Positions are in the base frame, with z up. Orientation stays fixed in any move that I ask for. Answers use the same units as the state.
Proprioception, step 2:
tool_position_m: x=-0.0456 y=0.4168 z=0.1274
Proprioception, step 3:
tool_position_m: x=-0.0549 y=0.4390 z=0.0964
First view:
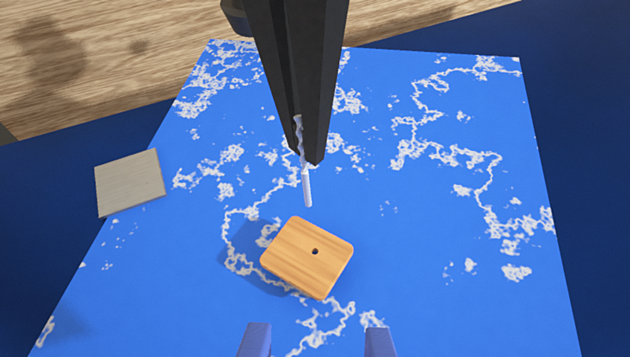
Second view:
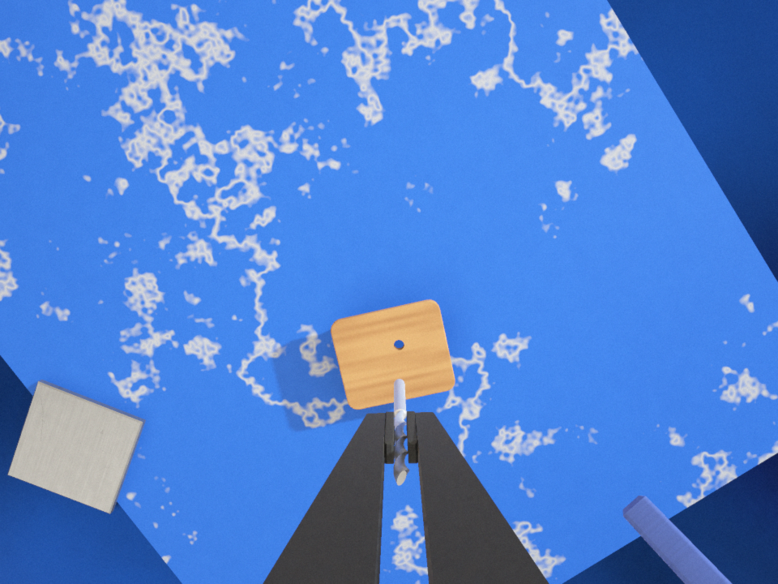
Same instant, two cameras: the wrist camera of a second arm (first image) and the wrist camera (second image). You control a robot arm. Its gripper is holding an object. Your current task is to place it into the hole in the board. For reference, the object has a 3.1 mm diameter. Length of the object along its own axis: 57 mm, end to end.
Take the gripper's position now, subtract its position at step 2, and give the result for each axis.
x=-0.0093 y=0.0222 z=-0.0310
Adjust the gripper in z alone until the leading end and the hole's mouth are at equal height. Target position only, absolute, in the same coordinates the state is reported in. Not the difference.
x=-0.0549 y=0.4390 z=0.0480
